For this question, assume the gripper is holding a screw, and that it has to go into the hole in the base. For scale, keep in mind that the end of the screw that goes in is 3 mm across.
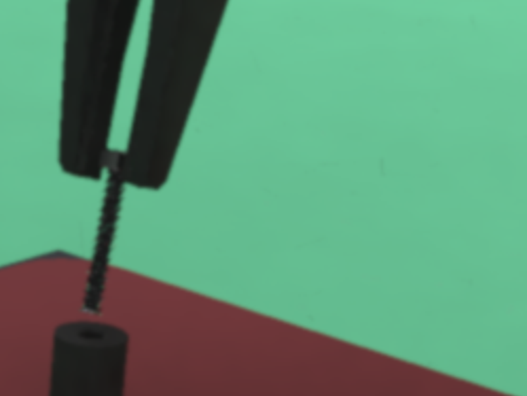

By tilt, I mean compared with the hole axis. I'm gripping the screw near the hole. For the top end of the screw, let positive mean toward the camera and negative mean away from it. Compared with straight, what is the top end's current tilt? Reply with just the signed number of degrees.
-19
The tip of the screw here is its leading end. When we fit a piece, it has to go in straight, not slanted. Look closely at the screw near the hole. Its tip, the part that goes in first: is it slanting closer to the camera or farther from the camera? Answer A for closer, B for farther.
A
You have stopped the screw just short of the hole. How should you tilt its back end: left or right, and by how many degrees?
Left, 6°
